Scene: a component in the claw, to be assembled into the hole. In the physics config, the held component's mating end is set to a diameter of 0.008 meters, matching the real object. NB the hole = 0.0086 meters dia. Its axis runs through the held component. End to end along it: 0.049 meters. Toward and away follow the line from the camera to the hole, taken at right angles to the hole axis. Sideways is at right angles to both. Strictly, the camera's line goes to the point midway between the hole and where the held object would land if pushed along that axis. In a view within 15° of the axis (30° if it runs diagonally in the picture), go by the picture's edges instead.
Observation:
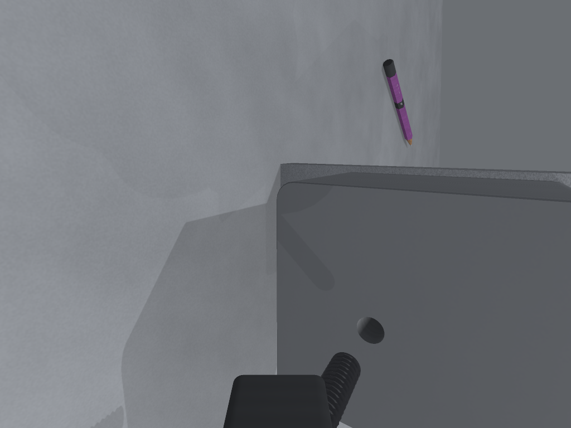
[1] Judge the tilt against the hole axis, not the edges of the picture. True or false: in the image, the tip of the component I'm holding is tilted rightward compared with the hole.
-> False
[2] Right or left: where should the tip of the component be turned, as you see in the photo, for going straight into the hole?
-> right
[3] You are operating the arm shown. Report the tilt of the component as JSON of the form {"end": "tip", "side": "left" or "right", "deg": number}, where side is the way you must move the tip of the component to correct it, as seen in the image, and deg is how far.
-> {"end": "tip", "side": "right", "deg": 4.1}
